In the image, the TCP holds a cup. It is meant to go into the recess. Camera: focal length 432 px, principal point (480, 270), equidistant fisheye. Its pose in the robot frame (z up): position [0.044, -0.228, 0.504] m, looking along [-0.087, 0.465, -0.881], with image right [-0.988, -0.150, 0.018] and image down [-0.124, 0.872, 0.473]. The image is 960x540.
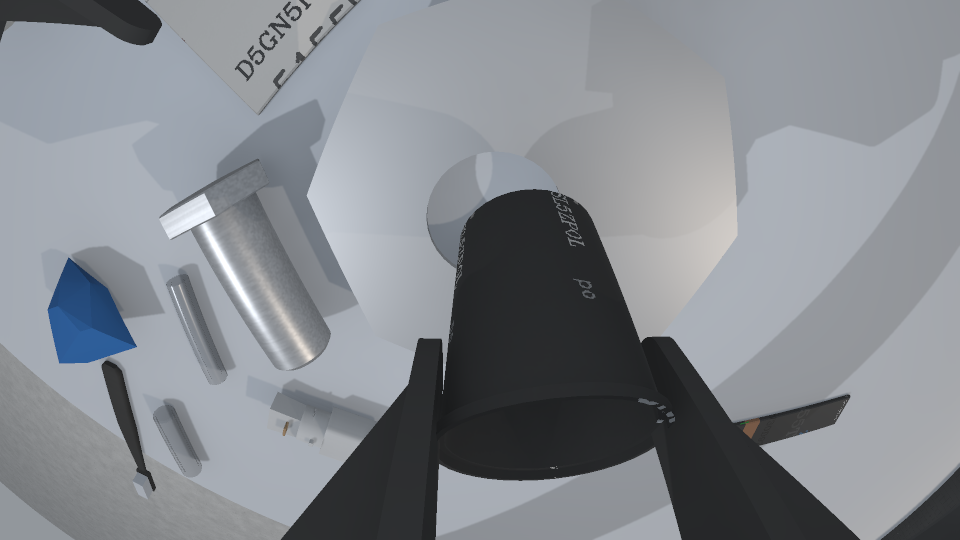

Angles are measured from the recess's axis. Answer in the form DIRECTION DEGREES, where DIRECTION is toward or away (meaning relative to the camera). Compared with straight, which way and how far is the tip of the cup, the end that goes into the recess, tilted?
toward 19
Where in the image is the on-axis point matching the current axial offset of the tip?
(499, 250)
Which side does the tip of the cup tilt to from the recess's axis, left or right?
Right
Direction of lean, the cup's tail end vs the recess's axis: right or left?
Left
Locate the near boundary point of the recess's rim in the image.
(480, 153)
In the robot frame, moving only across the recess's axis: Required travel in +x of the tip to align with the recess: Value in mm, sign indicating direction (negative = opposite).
6.4
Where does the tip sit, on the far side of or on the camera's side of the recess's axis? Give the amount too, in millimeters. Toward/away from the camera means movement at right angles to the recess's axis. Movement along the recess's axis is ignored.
Camera's side, 0.1 mm
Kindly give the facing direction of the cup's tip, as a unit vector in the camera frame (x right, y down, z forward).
[-0.02, -0.74, 0.68]
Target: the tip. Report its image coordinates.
(528, 244)
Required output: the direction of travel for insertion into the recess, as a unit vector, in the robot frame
[0.00, 0.00, -1.00]
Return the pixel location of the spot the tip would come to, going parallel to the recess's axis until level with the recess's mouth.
(519, 213)
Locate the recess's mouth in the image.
(495, 219)
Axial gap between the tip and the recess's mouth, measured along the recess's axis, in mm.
20.1 mm
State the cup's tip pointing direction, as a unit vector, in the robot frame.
[0.05, -0.32, -0.94]
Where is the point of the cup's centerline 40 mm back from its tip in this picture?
(548, 400)
